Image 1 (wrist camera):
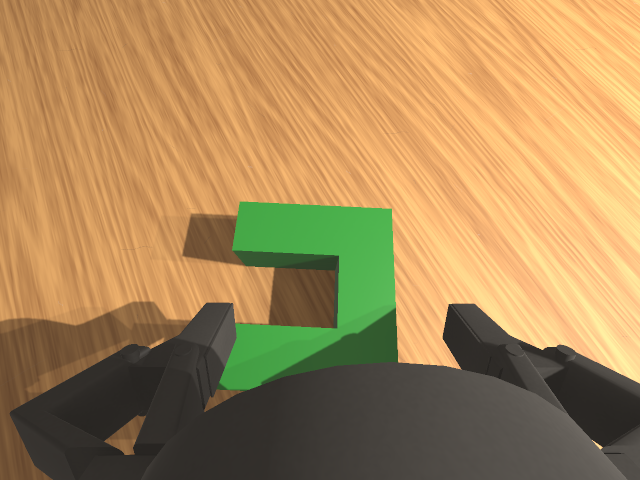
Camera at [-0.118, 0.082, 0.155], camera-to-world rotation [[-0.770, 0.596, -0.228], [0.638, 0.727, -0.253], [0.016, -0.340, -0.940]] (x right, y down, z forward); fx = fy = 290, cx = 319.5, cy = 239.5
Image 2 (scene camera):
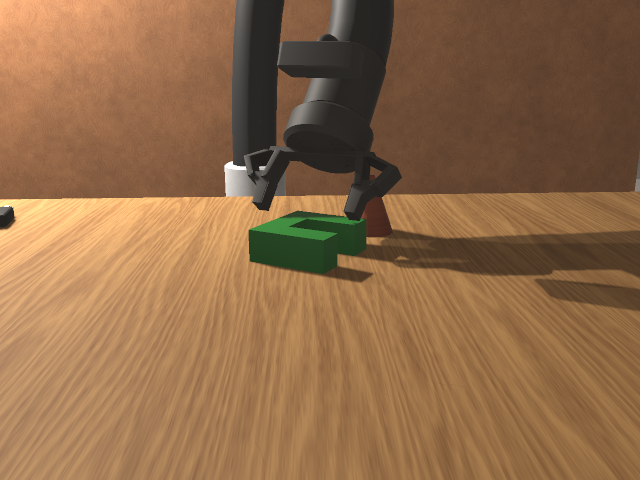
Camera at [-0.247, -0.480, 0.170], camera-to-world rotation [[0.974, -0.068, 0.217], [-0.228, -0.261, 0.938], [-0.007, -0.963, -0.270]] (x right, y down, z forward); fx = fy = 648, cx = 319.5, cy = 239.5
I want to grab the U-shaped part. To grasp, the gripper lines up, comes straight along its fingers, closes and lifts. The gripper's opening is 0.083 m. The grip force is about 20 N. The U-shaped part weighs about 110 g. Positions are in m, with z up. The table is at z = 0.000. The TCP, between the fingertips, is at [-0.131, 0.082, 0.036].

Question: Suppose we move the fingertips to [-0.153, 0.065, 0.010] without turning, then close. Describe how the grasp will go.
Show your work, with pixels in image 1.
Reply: Open fingertips: [265, 269] and [427, 270]
Their height above the table: 0.010 m
Way in: a finger hits the U-shaped part at [223, 323].
Answer: A finger hits the U-shaped part on the way in.

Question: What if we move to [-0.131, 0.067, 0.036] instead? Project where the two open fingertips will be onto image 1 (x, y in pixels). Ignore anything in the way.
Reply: [214, 291] and [418, 292]

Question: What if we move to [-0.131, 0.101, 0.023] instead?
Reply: [269, 359] and [465, 359]

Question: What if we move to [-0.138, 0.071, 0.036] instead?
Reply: [234, 289] and [437, 290]

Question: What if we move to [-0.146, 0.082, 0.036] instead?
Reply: [265, 296] and [469, 297]

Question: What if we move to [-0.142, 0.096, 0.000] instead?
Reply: [287, 334] and [450, 335]

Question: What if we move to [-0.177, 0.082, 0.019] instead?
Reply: [323, 261] and [492, 262]
